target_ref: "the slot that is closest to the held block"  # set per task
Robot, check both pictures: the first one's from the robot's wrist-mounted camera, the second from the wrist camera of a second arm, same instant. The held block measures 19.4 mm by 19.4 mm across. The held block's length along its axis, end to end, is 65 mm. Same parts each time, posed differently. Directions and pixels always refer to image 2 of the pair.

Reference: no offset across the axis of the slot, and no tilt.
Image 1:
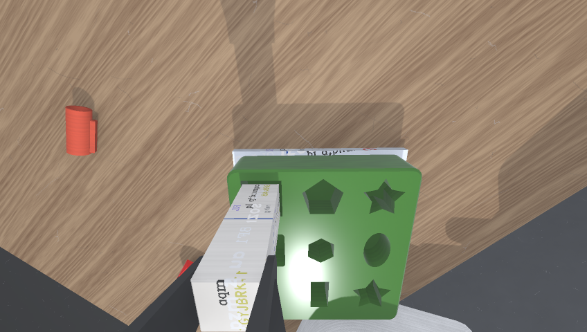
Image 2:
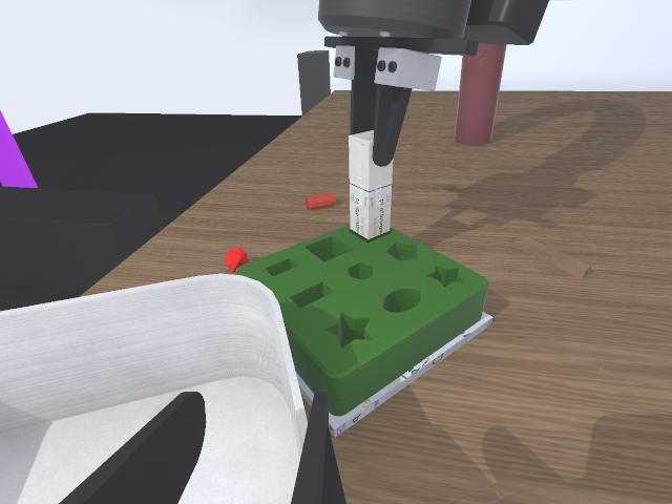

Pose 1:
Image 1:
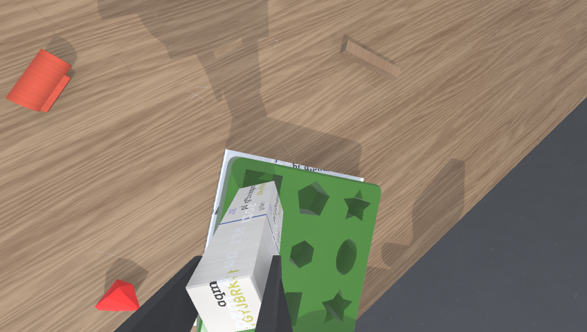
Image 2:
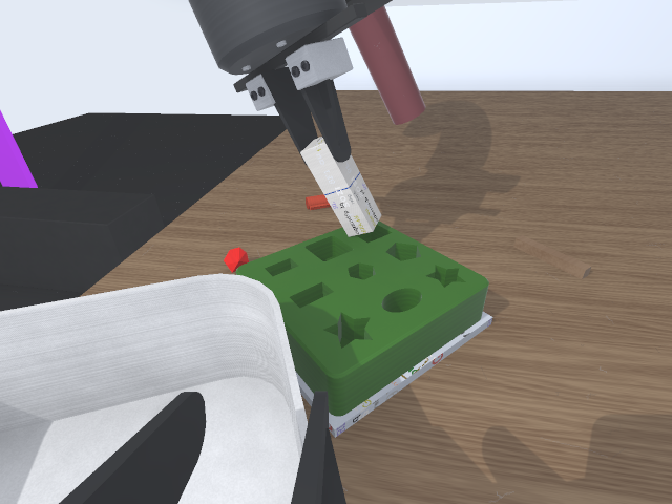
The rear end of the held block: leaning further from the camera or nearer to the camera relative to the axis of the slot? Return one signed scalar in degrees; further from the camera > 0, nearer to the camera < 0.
0

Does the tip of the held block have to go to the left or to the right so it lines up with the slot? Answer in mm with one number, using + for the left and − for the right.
-3.0

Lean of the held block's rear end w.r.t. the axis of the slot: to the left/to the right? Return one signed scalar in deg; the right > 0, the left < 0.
-26
